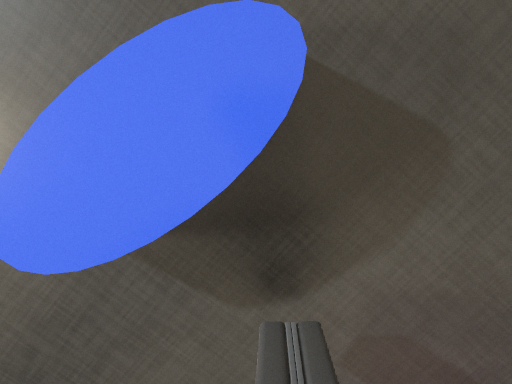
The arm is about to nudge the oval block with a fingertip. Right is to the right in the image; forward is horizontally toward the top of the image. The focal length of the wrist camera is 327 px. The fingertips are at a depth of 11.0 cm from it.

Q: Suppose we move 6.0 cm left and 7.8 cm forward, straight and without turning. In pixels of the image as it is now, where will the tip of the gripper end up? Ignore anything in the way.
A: [84, 100]

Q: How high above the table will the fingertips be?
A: 2.0 cm

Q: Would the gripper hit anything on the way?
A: Yes
